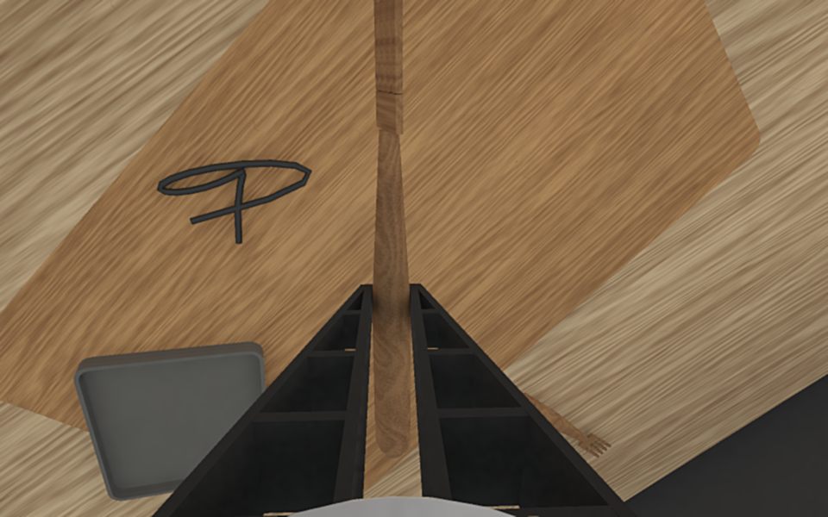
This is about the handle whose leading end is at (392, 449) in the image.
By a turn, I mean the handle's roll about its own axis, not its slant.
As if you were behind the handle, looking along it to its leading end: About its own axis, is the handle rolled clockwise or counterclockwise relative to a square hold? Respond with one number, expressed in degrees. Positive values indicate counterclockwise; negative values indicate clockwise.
17.4

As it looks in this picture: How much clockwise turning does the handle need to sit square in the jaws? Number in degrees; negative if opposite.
17.4

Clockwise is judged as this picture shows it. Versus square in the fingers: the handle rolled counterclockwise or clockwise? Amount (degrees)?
counterclockwise, 17.4°

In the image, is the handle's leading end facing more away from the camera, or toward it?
away
